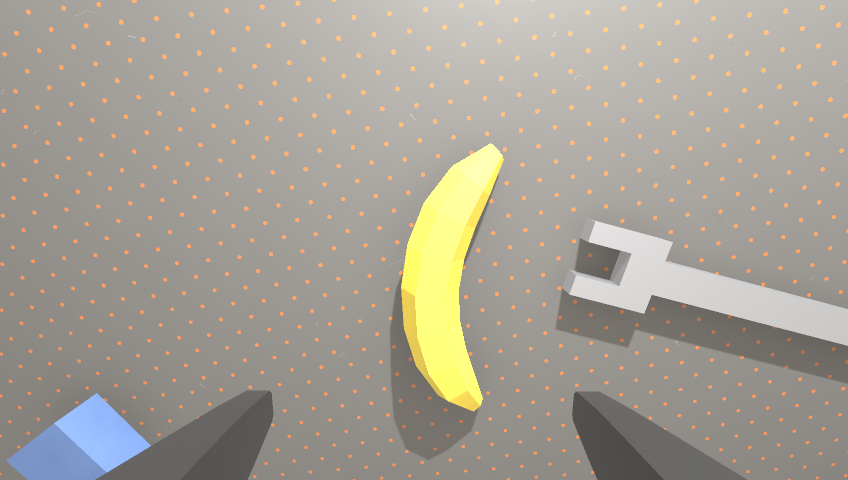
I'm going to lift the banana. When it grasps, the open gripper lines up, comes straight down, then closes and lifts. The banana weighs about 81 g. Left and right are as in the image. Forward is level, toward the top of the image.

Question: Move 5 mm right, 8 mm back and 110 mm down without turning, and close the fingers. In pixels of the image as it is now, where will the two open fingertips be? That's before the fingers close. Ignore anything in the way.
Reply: (353, 300) and (508, 301)

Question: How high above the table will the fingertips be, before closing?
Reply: 7 mm

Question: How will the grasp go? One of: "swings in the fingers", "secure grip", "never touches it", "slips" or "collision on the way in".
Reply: secure grip

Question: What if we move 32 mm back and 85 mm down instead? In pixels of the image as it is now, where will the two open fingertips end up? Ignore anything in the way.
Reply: (338, 359) and (507, 359)

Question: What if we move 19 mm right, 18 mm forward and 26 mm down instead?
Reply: (349, 315) and (602, 315)
